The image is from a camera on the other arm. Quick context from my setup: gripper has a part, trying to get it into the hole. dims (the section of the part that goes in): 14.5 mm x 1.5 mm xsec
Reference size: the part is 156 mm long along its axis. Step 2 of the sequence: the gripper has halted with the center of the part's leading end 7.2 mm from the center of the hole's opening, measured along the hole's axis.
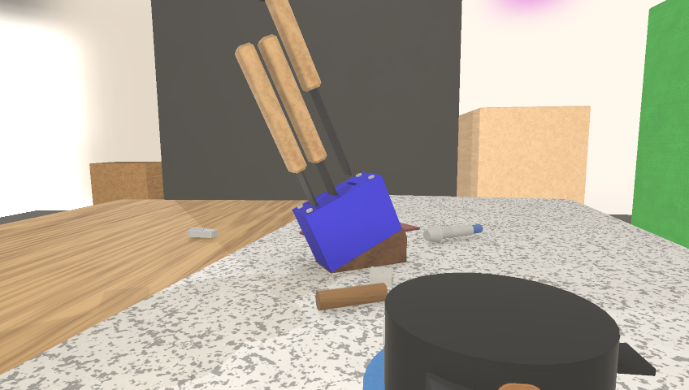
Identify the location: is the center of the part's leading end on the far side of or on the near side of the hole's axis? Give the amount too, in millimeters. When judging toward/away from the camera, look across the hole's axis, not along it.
Unclear from this view: probably between 6.0 mm to the near side and 7.0 mm to the far side. I'd look again from closer, or from another side.
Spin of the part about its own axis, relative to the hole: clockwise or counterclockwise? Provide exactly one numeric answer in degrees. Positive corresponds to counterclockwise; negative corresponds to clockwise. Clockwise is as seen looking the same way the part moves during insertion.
-3
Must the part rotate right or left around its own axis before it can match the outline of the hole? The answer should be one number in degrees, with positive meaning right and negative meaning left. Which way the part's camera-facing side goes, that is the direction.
+3
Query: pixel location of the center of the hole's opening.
[351, 183]
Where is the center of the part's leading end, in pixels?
[348, 174]
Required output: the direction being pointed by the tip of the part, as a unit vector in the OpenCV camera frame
[0.37, 0.88, 0.28]
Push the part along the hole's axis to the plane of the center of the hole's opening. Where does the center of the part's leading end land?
[352, 183]
